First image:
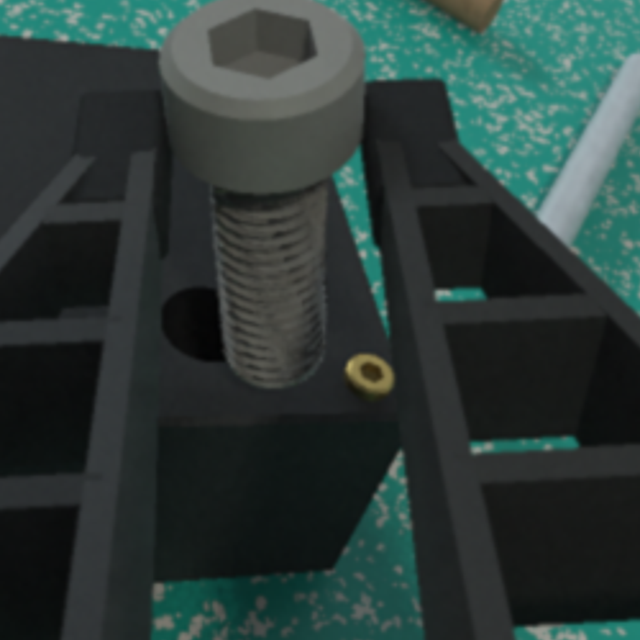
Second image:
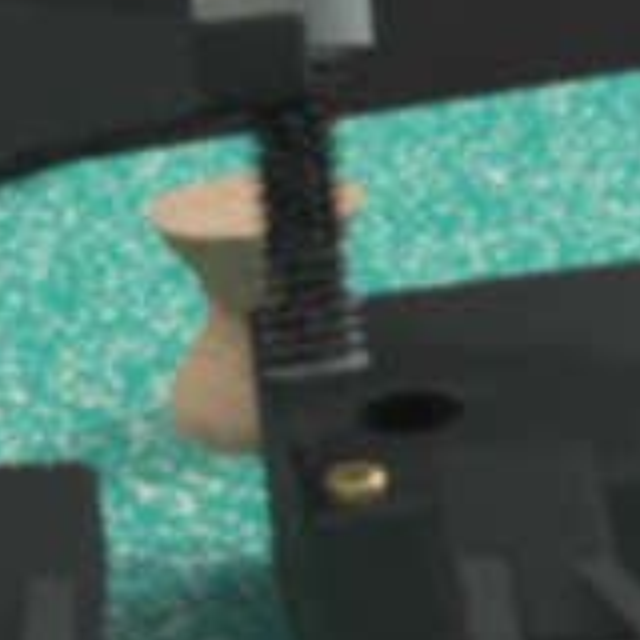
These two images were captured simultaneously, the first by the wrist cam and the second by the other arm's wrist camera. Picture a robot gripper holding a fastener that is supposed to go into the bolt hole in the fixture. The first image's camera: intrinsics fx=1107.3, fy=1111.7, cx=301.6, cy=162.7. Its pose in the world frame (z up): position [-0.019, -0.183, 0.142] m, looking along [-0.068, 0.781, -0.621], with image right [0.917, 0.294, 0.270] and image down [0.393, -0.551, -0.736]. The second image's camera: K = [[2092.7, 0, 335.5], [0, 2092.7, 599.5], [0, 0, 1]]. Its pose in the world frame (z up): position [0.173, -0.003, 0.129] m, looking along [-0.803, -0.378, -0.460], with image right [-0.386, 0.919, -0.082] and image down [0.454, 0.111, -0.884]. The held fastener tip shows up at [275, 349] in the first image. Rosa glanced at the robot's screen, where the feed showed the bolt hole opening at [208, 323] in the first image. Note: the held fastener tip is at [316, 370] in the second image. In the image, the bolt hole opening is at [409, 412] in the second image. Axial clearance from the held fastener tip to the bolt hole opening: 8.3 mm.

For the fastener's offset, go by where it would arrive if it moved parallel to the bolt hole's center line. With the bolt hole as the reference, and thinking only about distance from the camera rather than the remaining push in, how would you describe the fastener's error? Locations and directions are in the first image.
Closer to the camera than the target
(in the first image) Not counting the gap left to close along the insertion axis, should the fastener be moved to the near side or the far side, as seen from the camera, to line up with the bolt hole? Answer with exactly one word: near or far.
far
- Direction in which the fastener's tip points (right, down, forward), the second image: [0.09, 0.98, 0.19]
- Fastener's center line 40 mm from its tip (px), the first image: [263, 75]
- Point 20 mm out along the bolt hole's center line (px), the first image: [245, 210]
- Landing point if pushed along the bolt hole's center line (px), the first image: [257, 392]
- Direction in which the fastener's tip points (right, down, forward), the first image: [0.01, 0.74, 0.67]
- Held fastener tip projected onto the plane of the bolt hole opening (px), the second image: [322, 439]
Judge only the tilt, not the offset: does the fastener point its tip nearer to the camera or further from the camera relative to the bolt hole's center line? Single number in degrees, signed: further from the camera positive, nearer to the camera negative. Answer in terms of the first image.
6.0
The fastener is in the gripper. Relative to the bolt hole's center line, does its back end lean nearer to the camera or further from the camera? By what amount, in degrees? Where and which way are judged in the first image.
Nearer, 6.0°
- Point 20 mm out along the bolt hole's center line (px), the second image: [397, 243]
